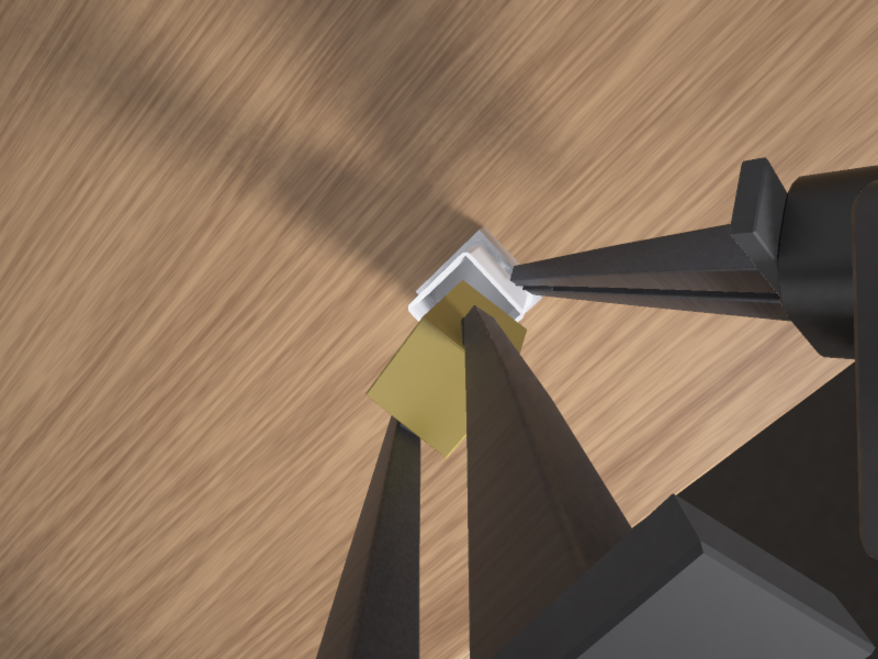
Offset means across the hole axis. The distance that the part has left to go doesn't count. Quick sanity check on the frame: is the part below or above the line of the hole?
Below

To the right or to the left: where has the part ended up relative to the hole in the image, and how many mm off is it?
To the right, 7.0 mm

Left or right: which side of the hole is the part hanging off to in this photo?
right

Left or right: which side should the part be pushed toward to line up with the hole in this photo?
left

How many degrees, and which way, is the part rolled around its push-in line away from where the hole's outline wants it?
9° counterclockwise.

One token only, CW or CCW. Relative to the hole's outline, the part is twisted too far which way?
CCW
